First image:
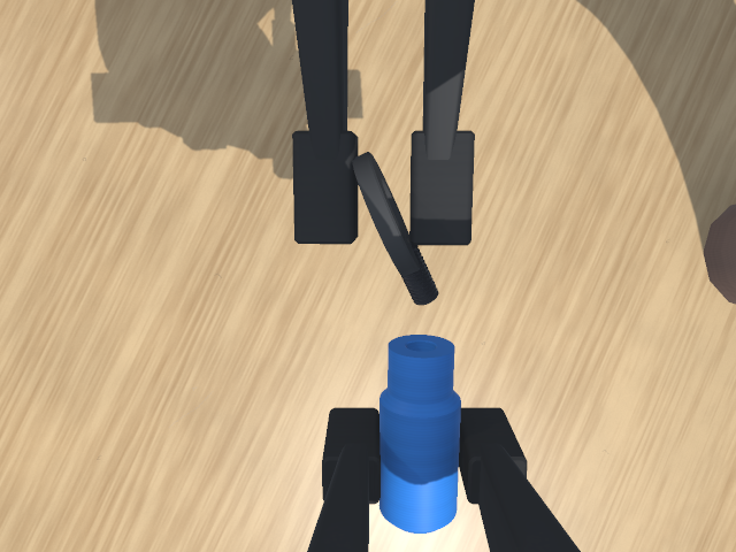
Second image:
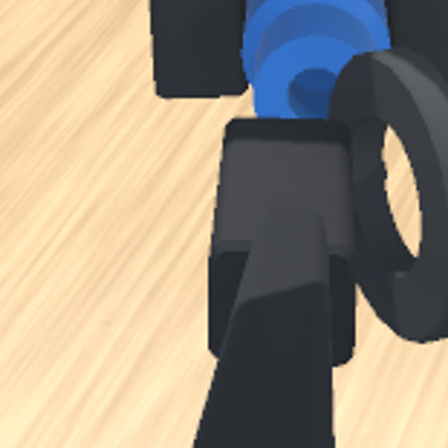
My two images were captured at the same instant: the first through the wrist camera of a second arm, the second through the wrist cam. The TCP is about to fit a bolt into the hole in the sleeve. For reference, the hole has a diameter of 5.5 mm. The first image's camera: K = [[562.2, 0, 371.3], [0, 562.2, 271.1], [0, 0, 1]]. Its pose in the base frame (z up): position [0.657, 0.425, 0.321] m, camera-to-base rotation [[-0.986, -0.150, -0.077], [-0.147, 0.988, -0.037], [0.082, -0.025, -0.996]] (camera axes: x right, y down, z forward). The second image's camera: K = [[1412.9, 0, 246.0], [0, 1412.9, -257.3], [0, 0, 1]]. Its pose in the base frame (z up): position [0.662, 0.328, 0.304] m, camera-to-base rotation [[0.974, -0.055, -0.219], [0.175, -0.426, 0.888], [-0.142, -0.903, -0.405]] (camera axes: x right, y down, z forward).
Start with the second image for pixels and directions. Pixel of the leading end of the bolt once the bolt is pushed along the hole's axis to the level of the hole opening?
(307, 112)
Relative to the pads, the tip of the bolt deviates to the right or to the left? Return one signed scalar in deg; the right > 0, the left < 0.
-23
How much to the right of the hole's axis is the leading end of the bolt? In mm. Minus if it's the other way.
-0.8
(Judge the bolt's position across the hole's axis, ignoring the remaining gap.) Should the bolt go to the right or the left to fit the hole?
It should go to the right.
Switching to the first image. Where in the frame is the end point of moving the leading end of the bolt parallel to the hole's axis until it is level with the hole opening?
(425, 342)
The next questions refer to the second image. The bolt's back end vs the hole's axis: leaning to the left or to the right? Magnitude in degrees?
23° right
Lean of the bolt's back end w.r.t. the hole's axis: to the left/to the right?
right
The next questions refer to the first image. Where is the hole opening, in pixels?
(421, 345)
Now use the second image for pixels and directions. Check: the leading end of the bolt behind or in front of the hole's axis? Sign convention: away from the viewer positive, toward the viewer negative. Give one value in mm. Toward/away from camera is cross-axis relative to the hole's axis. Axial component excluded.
1.6
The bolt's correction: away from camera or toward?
Toward the camera.
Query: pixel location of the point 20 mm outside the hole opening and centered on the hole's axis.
(318, 202)
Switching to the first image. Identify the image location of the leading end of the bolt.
(426, 297)
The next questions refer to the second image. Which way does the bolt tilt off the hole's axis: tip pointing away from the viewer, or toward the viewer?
away
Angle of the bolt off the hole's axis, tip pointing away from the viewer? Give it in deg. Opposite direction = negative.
17
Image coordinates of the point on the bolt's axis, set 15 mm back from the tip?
(383, 184)
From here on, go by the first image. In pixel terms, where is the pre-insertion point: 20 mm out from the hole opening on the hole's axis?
(423, 237)
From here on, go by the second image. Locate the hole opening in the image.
(316, 97)
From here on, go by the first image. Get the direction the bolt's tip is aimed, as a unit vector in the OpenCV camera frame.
[0.41, 0.80, 0.45]
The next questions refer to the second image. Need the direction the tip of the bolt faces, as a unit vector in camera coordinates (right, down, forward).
[-0.36, 0.12, 0.93]
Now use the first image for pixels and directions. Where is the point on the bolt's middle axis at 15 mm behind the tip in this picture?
(394, 228)
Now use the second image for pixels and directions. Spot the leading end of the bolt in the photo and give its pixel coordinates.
(307, 155)
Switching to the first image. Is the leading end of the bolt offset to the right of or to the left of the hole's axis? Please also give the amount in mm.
0.8 mm right
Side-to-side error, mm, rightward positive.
0.8 mm
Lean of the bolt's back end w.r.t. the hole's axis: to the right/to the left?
left
